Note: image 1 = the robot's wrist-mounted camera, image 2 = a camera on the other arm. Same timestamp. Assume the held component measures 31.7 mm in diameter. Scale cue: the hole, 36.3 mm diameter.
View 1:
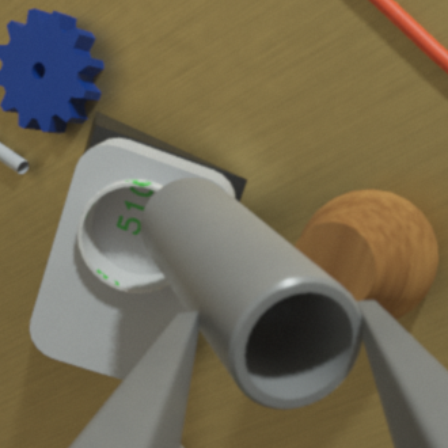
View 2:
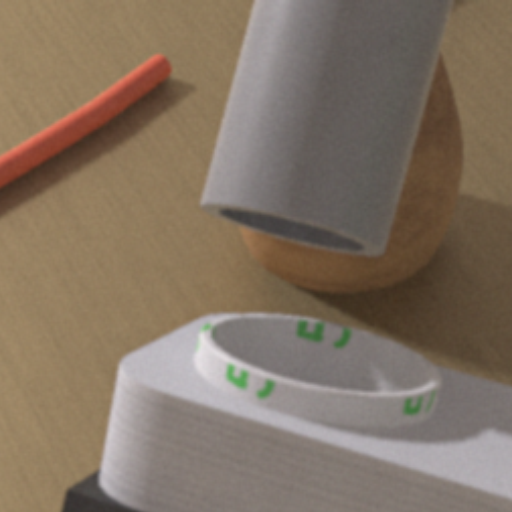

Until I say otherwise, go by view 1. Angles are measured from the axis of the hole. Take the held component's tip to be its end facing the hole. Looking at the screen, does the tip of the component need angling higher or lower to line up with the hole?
Lower

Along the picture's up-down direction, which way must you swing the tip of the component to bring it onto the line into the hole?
Downward

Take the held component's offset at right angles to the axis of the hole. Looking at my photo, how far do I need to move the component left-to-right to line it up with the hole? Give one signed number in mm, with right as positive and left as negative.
-20 mm

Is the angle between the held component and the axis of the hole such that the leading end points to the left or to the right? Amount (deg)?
19° left

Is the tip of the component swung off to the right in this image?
No.

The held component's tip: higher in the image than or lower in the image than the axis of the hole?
Higher

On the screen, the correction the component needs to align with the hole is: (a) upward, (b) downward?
(b) downward
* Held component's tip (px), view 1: (189, 225)
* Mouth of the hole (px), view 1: (135, 238)
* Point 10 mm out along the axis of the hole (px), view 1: (131, 245)
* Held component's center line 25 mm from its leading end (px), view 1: (211, 249)
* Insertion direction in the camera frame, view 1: [-0.07, -0.28, 0.96]
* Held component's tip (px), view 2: (291, 230)
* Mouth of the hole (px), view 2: (320, 352)
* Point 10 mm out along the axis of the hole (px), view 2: (334, 293)
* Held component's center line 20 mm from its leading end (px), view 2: (323, 112)
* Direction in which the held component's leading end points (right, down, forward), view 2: [-0.26, 0.96, 0.09]
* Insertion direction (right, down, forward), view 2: [-0.16, 0.90, 0.41]
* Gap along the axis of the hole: 14 mm
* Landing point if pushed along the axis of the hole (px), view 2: (274, 311)
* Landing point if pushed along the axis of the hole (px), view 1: (193, 216)

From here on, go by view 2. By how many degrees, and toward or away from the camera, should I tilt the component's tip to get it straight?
20 degrees, away from the camera.

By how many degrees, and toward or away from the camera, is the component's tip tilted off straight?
20 degrees, toward the camera.

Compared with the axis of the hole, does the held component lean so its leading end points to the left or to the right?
Left

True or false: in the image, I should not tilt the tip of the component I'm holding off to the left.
True
